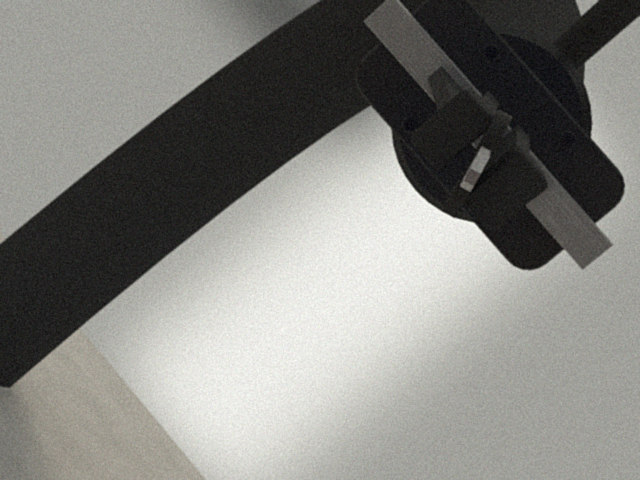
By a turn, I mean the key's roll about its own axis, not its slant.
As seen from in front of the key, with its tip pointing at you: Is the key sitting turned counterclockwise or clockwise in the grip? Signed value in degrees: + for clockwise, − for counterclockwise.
-19.8
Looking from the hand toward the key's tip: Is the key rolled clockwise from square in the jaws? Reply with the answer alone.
yes
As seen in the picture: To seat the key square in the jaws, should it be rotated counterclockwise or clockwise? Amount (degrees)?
clockwise, 19.8 deg
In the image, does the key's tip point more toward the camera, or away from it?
toward
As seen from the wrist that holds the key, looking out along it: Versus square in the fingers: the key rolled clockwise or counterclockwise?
clockwise
